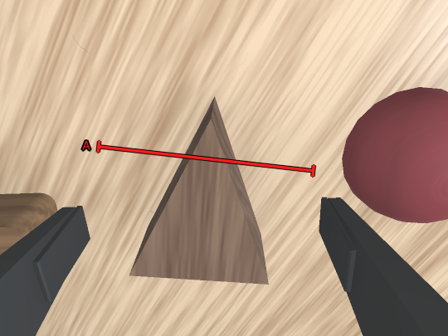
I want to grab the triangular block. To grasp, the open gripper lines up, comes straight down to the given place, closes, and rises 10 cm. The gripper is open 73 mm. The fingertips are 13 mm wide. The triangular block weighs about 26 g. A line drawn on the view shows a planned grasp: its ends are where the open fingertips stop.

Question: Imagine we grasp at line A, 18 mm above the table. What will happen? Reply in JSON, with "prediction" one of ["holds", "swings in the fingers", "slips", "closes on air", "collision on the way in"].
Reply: {"prediction": "holds"}
